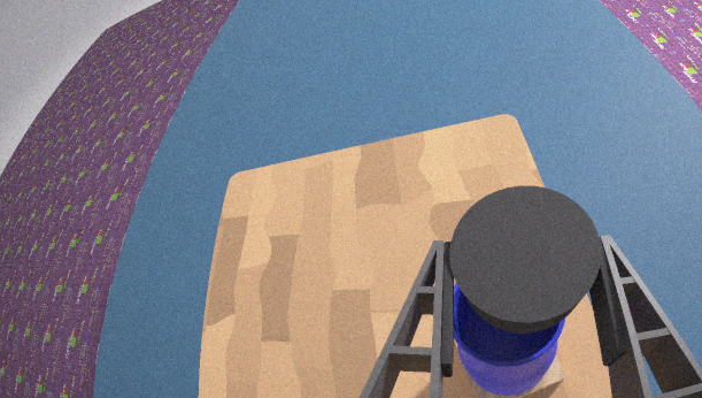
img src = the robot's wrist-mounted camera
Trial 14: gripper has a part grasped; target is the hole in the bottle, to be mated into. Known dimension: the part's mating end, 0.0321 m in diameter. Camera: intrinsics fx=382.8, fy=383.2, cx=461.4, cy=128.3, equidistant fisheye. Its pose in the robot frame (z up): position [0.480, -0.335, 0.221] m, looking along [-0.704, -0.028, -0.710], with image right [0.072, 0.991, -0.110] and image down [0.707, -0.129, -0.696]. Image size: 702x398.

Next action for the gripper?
Move the part 4.6 mm left and 4.7 mm closer to the camera. Then push it straight in.

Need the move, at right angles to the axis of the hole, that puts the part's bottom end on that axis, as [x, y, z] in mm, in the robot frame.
[3.9, -5.3, 0.0]

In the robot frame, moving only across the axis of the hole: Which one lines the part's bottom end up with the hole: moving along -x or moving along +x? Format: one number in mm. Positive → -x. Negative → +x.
-3.9

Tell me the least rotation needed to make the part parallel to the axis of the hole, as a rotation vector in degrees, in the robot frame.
[-1, -2, 0]
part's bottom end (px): [523, 290]
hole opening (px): [506, 308]
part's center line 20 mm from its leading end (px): [524, 265]
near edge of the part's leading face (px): [521, 333]
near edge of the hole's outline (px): [503, 361]
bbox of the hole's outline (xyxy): [451, 259, 561, 361]
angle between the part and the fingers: 83°
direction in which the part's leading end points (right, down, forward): [0.12, 0.67, 0.73]
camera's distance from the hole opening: 11.6 cm
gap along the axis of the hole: 2.9 mm
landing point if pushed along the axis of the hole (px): [522, 293]
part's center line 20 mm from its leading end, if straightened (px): [525, 263]
